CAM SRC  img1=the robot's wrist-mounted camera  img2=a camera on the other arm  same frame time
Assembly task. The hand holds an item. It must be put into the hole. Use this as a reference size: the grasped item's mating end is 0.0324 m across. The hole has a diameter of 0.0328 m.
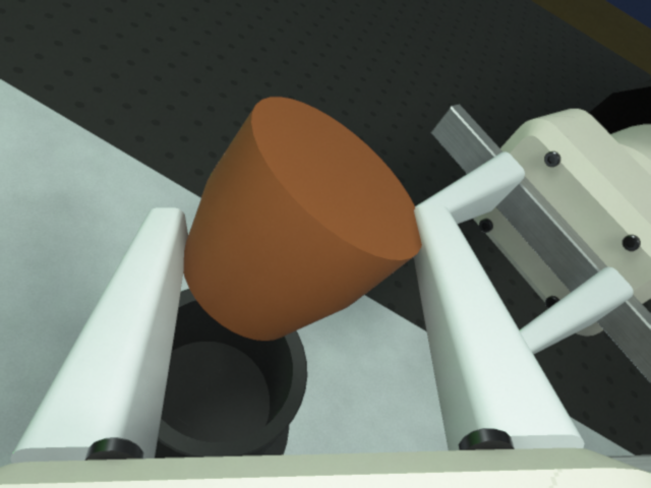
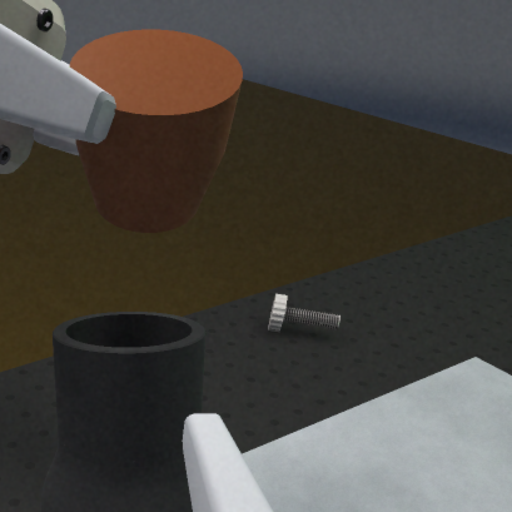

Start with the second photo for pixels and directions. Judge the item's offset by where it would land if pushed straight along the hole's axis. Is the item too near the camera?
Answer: Yes
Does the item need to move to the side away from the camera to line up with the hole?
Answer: Yes
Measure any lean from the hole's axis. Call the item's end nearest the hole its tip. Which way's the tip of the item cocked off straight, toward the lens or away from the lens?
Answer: Away
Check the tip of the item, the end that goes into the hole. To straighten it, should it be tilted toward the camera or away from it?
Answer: Toward the camera
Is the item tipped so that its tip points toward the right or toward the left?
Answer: Its tip points toward the left.
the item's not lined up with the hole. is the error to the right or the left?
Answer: to the right
